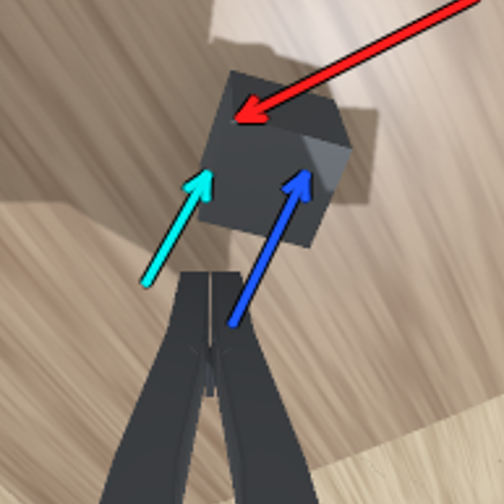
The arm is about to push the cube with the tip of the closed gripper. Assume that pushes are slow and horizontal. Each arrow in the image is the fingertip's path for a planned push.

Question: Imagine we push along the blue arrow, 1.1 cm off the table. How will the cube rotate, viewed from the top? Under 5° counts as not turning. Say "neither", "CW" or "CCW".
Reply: CCW
